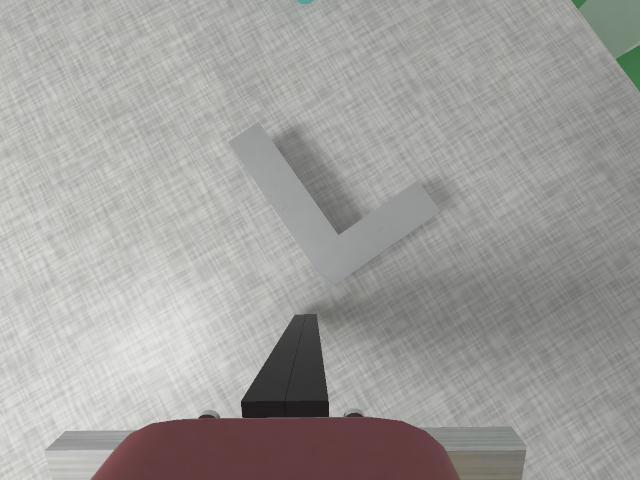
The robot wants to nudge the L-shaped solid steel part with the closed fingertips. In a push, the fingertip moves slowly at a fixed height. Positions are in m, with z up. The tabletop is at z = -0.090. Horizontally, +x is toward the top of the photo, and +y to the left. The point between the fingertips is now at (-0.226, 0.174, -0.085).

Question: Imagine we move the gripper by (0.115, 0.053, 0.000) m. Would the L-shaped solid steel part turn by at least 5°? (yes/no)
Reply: no

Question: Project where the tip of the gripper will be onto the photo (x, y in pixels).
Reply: (220, 125)
